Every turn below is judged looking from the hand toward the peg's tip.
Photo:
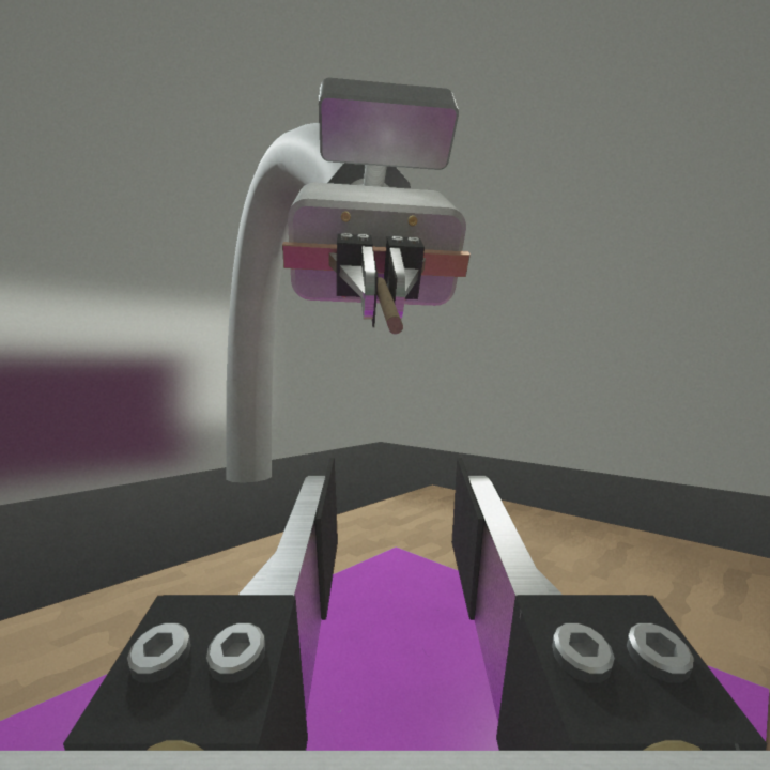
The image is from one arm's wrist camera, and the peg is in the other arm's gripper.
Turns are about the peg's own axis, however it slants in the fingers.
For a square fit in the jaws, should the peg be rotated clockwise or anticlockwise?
Anticlockwise
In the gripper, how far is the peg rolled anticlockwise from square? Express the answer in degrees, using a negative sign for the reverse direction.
-22
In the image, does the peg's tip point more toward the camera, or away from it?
Toward
